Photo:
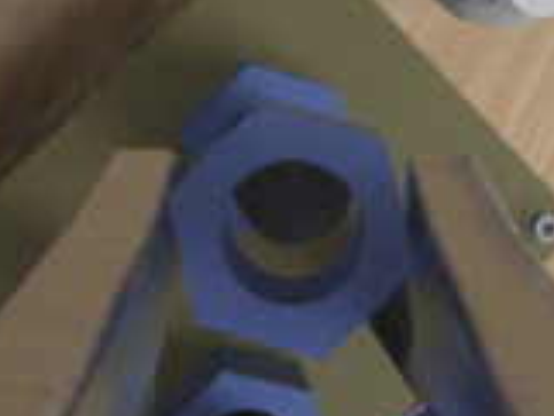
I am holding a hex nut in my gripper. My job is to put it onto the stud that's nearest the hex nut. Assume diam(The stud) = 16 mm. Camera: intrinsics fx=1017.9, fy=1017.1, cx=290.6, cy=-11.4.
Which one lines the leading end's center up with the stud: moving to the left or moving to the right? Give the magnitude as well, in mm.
Right, 1 mm

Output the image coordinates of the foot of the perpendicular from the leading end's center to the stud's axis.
(302, 197)

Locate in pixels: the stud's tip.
(297, 190)

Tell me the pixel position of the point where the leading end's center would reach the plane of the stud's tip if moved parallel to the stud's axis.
(287, 202)

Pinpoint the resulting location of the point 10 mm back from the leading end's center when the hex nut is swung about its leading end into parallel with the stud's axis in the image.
(304, 229)

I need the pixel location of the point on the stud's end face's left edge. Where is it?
(242, 191)

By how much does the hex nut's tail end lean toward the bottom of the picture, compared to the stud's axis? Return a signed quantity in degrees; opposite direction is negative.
-2

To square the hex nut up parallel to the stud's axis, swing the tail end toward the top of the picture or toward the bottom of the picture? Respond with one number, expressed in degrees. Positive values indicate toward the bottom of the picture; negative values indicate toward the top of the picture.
2

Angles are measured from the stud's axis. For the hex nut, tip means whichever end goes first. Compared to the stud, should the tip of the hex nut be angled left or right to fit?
Left.

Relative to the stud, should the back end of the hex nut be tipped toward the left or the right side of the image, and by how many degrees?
Toward the right side, 8 degrees

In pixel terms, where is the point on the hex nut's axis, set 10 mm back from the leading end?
(292, 226)

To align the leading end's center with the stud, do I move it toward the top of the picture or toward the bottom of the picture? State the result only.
Up

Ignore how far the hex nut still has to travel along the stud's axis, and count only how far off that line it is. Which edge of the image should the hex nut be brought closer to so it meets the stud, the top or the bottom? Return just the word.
top

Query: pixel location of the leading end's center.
(292, 210)
